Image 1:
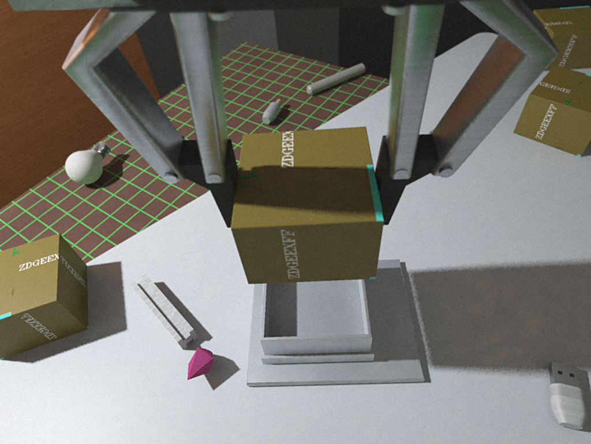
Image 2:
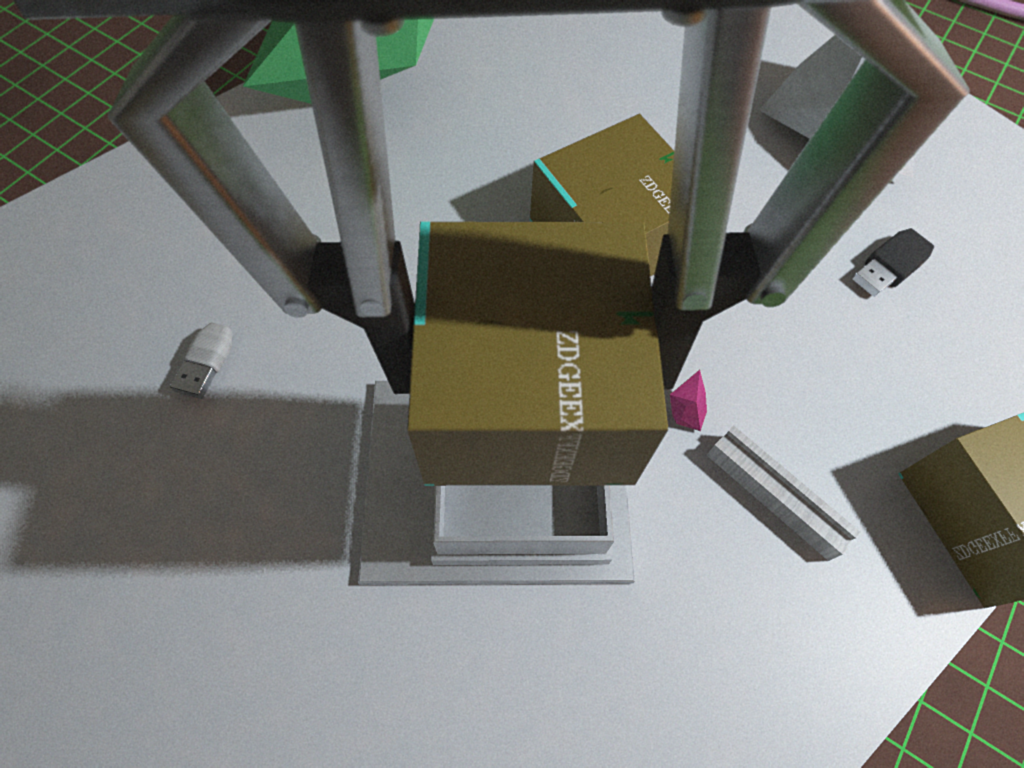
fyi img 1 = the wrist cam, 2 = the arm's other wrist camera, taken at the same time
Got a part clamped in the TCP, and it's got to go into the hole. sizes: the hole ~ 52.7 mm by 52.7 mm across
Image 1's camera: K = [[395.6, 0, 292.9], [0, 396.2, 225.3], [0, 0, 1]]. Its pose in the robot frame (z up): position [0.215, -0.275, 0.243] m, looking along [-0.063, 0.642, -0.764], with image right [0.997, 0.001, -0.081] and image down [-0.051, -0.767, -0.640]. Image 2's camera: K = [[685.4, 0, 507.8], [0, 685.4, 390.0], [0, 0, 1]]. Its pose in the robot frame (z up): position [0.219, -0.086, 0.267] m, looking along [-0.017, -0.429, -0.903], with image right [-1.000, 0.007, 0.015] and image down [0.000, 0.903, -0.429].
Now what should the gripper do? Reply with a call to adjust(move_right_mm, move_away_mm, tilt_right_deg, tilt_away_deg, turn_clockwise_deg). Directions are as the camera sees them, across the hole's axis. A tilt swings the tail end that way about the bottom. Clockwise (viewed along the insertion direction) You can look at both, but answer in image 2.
adjust(0.2, 0.0, 0, 0, 0)
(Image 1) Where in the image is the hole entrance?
(313, 290)
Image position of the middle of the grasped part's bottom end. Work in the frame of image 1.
(309, 232)
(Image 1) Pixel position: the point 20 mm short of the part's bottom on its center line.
(307, 201)
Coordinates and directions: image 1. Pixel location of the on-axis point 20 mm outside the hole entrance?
(312, 269)
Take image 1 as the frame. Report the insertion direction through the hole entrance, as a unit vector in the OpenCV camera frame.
[0.08, 0.64, 0.76]
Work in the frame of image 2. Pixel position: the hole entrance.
(522, 456)
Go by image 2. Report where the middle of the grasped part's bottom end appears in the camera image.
(528, 390)
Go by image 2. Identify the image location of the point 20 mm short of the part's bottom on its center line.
(531, 354)
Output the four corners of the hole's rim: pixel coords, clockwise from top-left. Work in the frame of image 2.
(444, 384), (597, 384), (607, 535), (439, 536)
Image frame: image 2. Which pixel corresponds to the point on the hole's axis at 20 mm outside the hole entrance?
(524, 433)
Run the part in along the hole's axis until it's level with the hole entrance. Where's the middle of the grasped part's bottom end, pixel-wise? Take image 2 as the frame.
(521, 456)
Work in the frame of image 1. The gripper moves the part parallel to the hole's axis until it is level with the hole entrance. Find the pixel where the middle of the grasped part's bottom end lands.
(314, 290)
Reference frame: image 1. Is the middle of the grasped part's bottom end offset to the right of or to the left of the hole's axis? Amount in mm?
0.2 mm right
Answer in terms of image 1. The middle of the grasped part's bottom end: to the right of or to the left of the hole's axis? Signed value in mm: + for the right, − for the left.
0.2
